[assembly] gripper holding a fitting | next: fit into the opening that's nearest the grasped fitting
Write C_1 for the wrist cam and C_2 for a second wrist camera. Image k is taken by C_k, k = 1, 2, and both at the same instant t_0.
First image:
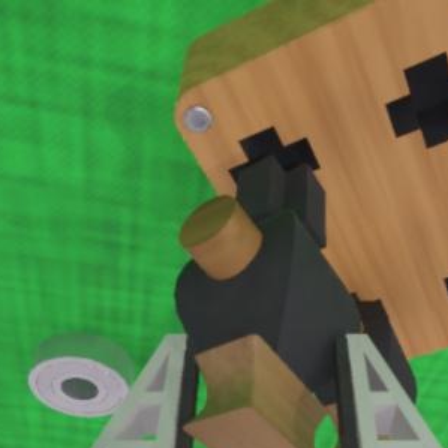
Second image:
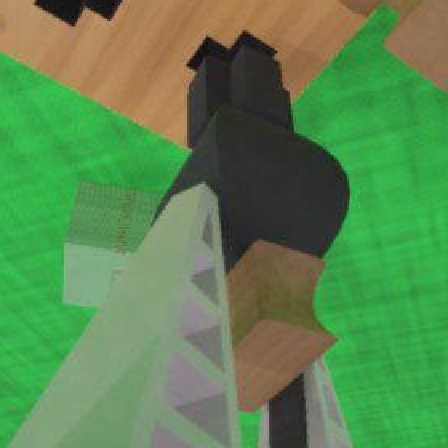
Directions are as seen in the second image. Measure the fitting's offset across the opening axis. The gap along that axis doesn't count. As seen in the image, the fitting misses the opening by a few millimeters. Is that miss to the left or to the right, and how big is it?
To the right, 0.8 mm
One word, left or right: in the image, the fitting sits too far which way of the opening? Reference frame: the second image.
right
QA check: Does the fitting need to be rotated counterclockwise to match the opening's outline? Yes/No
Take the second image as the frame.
No
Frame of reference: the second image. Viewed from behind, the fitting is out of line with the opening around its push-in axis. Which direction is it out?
Counterclockwise
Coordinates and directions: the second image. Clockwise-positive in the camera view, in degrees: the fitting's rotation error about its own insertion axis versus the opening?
-6.5°
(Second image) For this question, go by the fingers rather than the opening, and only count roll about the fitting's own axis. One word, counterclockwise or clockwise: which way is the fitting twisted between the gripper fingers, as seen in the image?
counterclockwise
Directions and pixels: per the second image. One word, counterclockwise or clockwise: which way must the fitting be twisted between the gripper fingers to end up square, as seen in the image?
clockwise
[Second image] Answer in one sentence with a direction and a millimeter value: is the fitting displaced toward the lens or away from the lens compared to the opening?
It is displaced 1.6 mm toward the lens.
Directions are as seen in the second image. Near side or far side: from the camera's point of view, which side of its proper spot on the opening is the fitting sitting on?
Near side
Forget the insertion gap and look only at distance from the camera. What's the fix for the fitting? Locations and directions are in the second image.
Move it away from the camera.
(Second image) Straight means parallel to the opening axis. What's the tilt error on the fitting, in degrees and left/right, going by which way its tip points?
2.9° left
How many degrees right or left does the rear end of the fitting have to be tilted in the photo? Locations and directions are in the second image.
2.9° left.
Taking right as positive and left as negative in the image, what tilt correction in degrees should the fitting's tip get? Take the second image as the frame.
2.9°
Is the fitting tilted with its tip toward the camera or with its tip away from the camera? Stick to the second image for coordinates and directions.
It's tilted 2.0° with its tip toward the camera.
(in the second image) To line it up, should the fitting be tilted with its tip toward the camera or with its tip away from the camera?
Tilt it 2.0° with its tip away from the camera.
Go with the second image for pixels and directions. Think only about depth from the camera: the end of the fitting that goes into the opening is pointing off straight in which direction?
Toward the camera
